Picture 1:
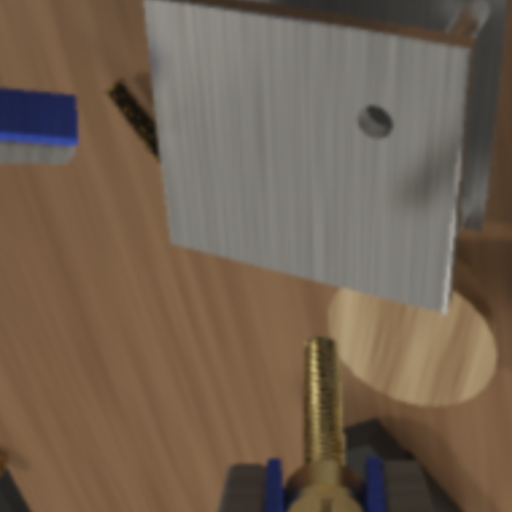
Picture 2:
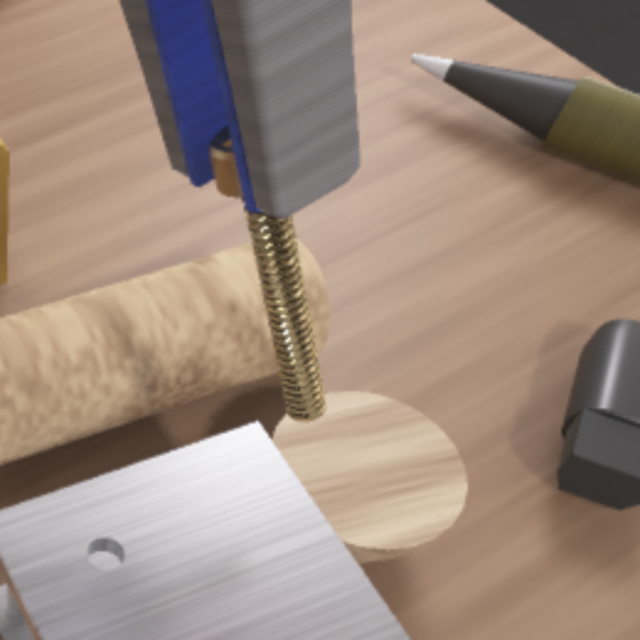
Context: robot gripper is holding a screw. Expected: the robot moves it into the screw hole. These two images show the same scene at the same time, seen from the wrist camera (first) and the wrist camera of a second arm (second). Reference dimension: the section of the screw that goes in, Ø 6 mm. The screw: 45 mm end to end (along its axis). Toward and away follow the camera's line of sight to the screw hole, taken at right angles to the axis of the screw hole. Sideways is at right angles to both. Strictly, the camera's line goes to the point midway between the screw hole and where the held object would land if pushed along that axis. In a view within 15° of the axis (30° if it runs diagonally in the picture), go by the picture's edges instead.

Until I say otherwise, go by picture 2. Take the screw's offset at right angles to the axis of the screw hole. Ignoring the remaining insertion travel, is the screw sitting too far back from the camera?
Yes.
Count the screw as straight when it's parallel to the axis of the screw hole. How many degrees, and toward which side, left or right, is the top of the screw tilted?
26 degrees, left
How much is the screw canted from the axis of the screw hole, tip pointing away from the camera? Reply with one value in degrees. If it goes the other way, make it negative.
-7
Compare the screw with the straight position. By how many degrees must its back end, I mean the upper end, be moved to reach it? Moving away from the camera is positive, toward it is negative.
-7°
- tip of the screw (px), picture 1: (321, 348)
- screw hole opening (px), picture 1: (375, 122)
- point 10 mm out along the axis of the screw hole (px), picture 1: (354, 152)
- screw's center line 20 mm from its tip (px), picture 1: (322, 413)
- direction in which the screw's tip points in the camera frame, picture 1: [-0.03, -0.40, 0.92]
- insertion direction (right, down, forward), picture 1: [0.36, -0.57, 0.74]
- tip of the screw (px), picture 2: (307, 411)
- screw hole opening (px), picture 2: (105, 553)
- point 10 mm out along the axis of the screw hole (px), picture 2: (112, 521)
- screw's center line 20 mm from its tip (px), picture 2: (285, 302)
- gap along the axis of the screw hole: 23.5 mm
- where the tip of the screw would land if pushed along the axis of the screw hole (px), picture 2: (269, 496)
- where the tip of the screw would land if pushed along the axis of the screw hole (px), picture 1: (367, 267)
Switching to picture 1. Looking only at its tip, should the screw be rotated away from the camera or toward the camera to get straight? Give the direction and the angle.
Toward the camera, 23°
